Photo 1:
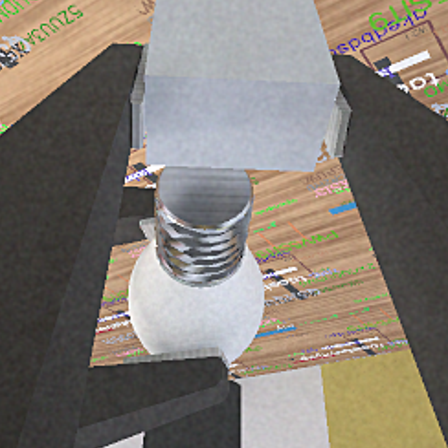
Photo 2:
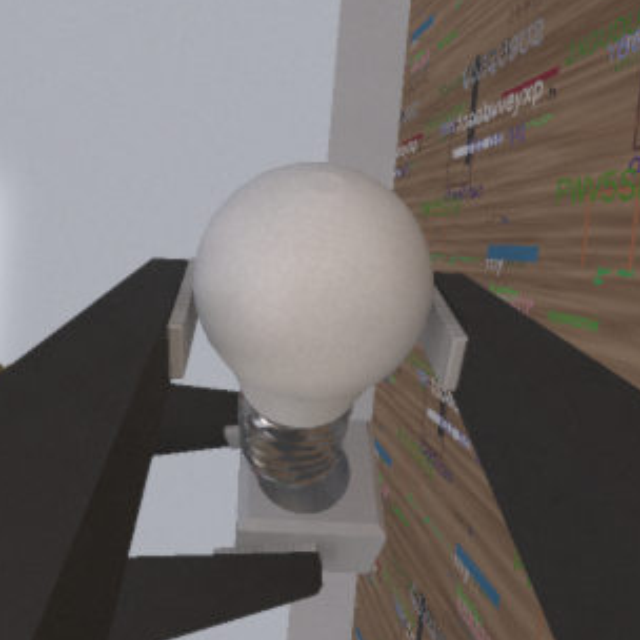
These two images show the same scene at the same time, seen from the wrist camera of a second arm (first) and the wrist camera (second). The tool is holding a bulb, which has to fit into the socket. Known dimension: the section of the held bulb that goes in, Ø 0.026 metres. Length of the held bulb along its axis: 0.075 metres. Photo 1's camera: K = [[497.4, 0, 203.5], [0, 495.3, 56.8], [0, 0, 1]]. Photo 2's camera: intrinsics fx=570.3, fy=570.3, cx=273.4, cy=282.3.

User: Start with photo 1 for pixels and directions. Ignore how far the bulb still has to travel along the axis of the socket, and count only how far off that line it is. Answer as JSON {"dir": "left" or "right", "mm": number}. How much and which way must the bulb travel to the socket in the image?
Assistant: {"dir": "right", "mm": 3.2}

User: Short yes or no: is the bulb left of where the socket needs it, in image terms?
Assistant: Yes

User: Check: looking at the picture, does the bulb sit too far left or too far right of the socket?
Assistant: Too far left

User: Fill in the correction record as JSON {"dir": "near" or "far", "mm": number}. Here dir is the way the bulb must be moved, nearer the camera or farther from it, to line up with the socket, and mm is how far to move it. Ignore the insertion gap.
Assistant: {"dir": "far", "mm": 5.8}

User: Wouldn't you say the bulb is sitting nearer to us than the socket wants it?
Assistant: Yes
